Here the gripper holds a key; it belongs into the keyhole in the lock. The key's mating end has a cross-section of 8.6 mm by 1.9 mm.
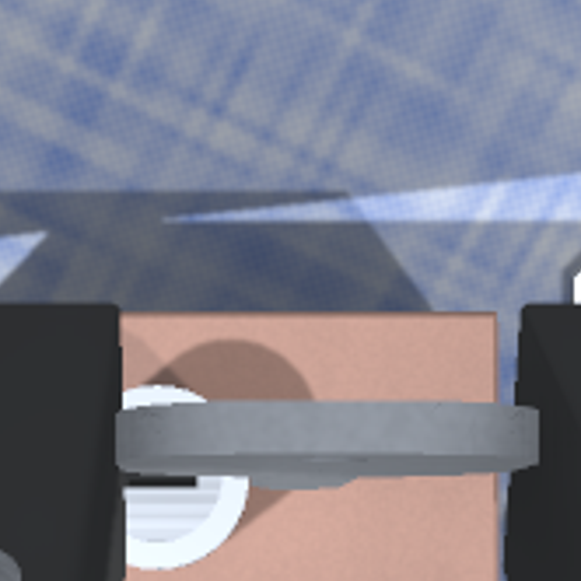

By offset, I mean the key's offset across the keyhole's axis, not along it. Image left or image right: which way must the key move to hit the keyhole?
Image left

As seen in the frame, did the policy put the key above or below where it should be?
Below

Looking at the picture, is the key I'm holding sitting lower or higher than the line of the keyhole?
lower
